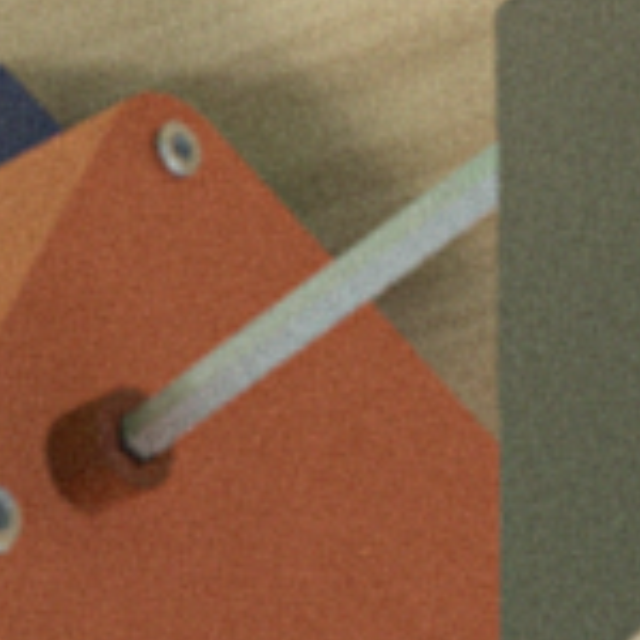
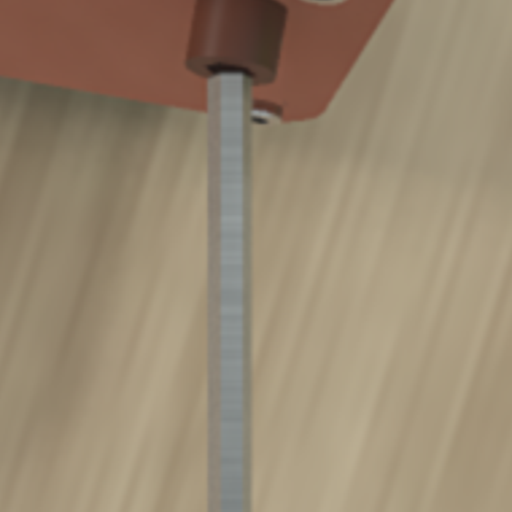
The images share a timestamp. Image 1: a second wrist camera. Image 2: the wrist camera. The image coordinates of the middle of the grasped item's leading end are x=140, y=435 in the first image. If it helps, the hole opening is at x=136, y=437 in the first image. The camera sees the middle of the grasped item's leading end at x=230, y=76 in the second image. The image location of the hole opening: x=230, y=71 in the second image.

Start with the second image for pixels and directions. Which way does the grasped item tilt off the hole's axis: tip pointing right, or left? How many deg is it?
10° left
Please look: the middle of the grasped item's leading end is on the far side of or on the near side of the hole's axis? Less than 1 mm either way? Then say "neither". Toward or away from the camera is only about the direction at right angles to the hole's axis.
neither
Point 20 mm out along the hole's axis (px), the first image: x=367, y=334
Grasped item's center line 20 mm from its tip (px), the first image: x=333, y=293
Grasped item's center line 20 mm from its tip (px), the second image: x=230, y=348
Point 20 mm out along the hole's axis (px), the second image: x=183, y=339
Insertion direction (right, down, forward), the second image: [0.17, -0.98, 0.01]
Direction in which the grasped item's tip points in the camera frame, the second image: [0.00, -1.00, 0.00]
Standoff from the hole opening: 0 mm
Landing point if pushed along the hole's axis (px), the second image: x=231, y=71
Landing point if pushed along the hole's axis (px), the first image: x=136, y=437
